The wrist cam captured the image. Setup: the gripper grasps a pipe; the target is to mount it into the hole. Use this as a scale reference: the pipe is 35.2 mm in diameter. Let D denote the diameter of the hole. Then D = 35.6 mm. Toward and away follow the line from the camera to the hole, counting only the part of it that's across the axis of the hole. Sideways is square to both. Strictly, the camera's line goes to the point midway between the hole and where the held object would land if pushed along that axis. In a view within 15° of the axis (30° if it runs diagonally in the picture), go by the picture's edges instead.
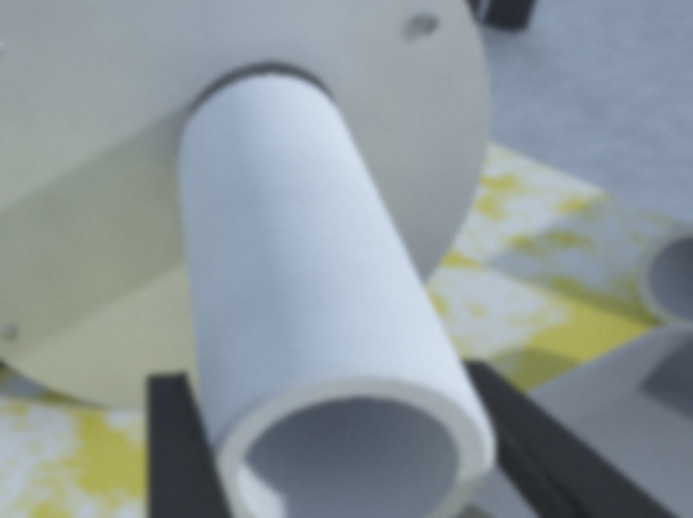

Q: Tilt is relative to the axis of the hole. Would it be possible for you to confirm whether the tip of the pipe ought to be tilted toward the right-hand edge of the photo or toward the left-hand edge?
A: It ought to be tilted toward the left-hand edge.
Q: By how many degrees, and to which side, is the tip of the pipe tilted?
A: 5° to the right
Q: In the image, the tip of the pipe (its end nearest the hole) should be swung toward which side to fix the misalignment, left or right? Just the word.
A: left
